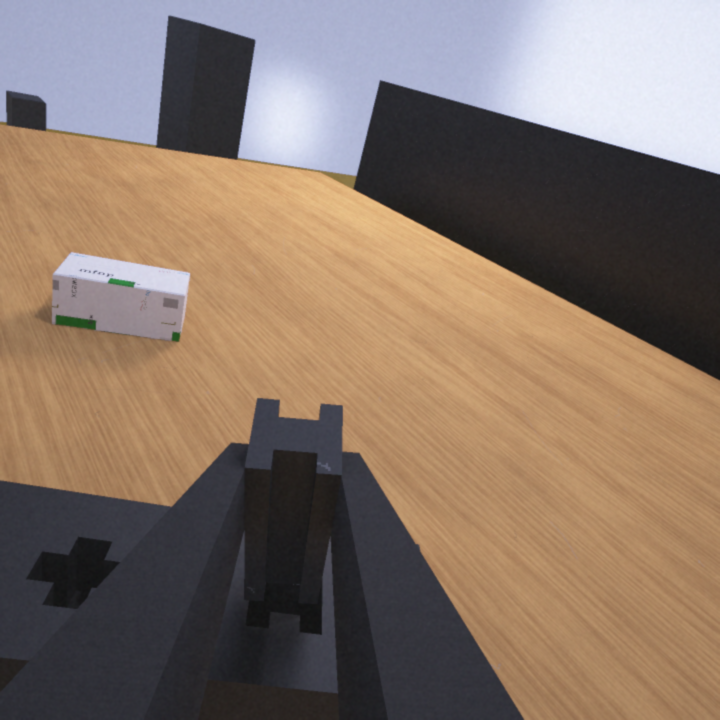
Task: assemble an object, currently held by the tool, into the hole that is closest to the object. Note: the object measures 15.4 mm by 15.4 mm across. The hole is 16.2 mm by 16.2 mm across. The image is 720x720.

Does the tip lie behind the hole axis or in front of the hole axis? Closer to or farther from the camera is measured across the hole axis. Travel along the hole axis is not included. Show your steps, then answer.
Tip at (284, 567), hole at (286, 598)
Gap along the axis ≈ 5.9 mm
Pushed straight in, it lands at (279, 586)
Its miss has a component of 9.5 px away from the viewer
Scale that way ≈ 3.66 px/mm
Offset = 9.5 / 3.66 = 2.6 mm
Answer: Behind

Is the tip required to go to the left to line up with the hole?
No

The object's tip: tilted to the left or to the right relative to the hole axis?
Right

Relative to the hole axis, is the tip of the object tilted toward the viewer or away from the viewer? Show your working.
If it were straight, the object would be seen about 43° from end-on
It's seen about 28° from end-on
Its top leans 43 - 28 = 15° toward the viewer, so its tip points away from the viewer
Answer: Away
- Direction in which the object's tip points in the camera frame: [-0.14, 0.74, 0.66]
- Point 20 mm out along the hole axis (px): (305, 531)
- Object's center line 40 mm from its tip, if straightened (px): (324, 418)
